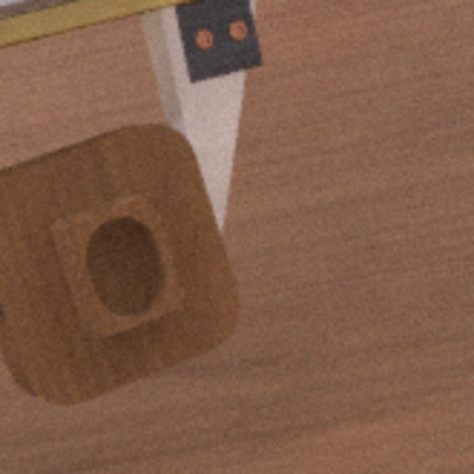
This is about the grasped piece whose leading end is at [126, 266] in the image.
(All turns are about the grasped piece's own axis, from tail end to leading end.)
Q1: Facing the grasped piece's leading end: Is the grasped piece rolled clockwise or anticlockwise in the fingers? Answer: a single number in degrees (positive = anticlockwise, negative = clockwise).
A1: +5

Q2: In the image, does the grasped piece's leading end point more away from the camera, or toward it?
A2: Toward

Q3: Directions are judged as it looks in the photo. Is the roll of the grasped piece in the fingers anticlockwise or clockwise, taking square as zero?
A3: Anticlockwise
